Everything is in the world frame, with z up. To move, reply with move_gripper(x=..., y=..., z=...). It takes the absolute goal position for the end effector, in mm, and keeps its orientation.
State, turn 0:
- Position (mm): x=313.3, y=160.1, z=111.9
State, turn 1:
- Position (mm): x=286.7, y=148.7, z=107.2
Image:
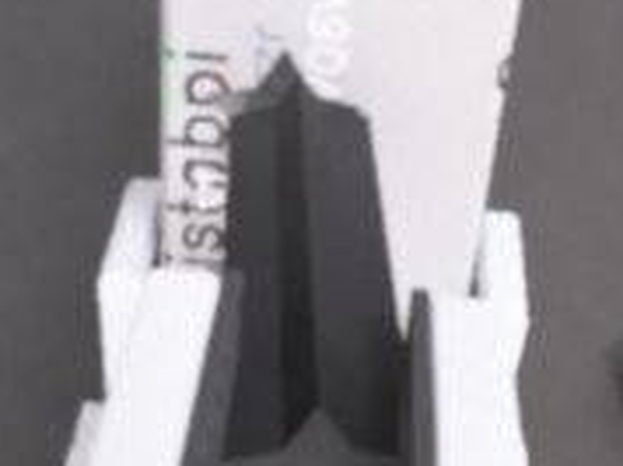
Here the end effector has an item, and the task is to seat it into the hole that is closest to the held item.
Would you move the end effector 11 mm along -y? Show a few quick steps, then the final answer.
Now at x=286.7, y=148.7, z=107.2
Move by x=0.0, y=-11.0, z=0.0
x: 286.7 + 0.0 = 286.7
y: 148.7 - 11.0 = 137.7
z: 107.2 + 0.0 = 107.2
So: move_gripper(x=286.7, y=137.7, z=107.2)
